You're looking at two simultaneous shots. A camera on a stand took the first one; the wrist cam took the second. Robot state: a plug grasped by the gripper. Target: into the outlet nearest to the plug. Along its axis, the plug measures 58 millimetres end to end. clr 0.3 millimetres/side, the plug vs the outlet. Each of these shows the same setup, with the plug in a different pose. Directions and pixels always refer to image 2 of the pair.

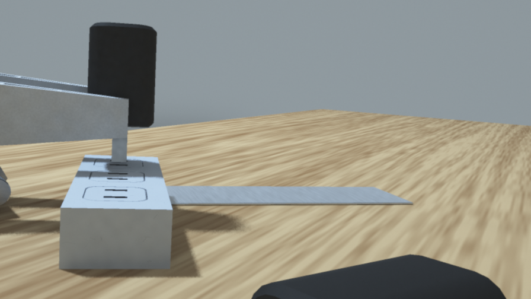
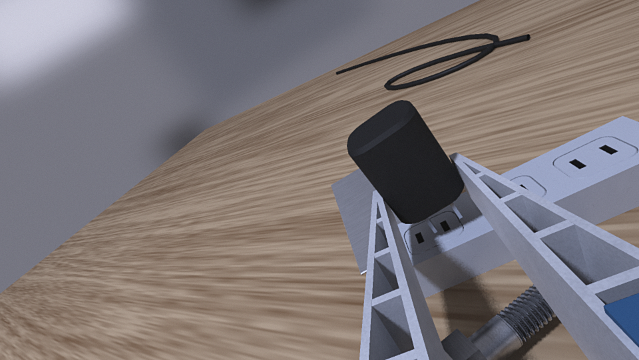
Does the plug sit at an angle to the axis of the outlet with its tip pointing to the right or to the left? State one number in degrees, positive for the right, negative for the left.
6
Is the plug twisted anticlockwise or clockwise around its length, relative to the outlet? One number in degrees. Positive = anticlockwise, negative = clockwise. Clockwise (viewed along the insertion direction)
0
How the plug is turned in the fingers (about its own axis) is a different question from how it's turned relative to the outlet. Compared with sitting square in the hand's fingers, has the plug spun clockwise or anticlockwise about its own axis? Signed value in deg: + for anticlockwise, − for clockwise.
0
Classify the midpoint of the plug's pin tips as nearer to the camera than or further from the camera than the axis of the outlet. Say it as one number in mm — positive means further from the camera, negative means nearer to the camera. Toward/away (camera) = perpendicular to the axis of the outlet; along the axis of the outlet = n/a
0.2
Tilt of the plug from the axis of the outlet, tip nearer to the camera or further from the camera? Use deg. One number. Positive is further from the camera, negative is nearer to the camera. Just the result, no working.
0
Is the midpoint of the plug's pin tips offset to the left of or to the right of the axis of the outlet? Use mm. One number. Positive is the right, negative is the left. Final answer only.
7.8
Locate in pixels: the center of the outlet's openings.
(432, 231)
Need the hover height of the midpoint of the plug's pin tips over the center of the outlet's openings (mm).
1.3

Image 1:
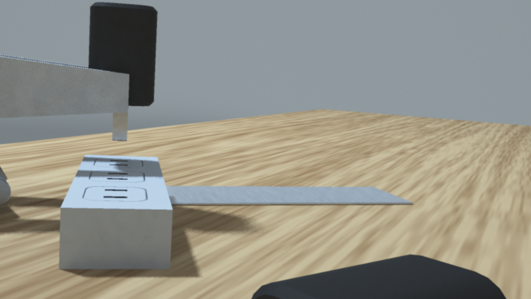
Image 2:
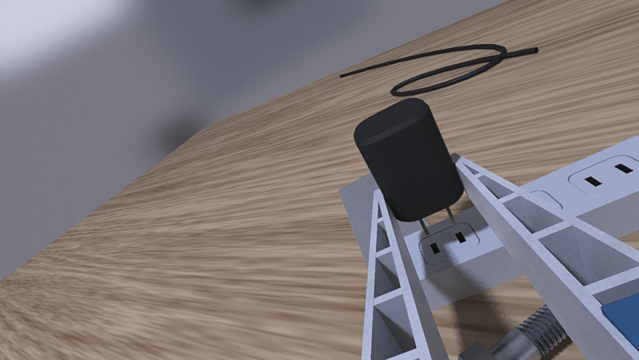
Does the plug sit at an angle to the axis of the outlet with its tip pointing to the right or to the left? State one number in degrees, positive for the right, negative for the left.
0
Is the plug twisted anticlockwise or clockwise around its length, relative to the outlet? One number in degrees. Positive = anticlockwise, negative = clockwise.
0
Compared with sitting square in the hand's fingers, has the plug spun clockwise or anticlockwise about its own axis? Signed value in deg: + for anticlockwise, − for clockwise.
0
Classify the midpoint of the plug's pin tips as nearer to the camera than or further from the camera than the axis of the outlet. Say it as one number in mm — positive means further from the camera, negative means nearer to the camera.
0.0
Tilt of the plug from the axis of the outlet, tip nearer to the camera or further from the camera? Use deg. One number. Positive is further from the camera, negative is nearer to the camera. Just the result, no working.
0
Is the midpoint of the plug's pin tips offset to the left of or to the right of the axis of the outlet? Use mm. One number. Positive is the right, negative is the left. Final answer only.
0.0
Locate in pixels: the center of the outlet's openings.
(447, 242)
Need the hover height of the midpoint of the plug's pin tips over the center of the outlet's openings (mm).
10.6

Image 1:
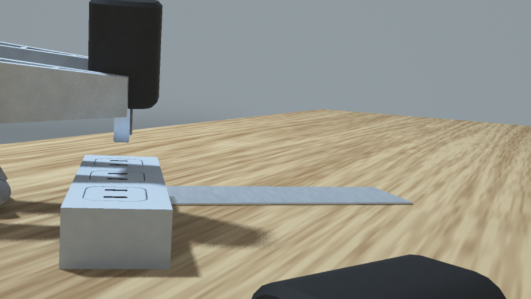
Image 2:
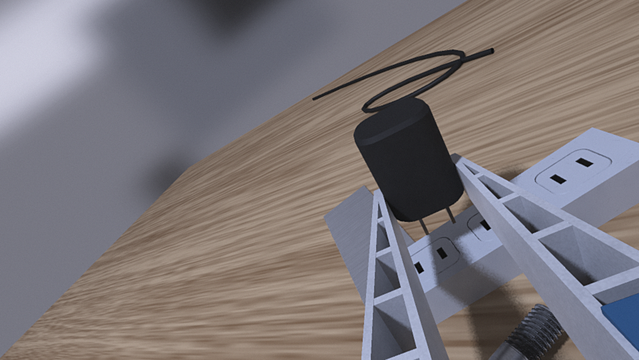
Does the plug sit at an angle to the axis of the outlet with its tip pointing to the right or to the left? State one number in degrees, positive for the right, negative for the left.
-8
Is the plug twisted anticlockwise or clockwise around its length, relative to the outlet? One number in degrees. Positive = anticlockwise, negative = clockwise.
-6
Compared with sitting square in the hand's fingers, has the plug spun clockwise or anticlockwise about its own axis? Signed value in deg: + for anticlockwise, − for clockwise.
0
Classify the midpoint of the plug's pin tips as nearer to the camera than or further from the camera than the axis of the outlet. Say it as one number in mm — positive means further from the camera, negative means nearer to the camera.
1.3
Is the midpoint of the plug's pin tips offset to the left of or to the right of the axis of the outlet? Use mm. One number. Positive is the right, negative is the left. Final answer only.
12.7
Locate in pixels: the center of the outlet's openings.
(430, 260)
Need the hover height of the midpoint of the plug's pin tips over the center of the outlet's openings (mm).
12.4
